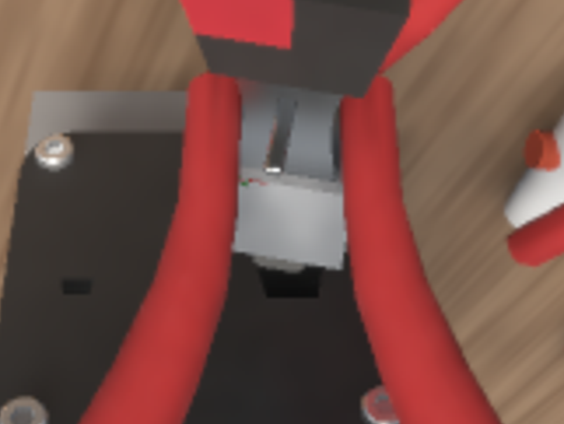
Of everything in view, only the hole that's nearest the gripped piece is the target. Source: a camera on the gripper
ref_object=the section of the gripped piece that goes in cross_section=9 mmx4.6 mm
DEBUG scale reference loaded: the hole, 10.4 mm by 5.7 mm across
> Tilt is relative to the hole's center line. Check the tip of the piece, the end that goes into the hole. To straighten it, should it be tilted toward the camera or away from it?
Toward the camera
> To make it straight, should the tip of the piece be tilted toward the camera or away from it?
The tip should be tilted 8.4° toward the camera.
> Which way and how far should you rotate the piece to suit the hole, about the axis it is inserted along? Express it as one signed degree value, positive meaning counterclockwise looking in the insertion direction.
+13.7°
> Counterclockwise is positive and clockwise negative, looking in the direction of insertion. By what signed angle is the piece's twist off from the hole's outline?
-13.7°
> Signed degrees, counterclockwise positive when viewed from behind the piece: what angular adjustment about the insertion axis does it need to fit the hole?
+13.7
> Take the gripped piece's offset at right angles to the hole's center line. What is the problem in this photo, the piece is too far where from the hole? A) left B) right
A
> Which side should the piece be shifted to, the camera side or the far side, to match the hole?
The far side, 4.5 mm.
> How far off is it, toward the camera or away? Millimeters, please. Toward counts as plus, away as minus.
+4.5 mm
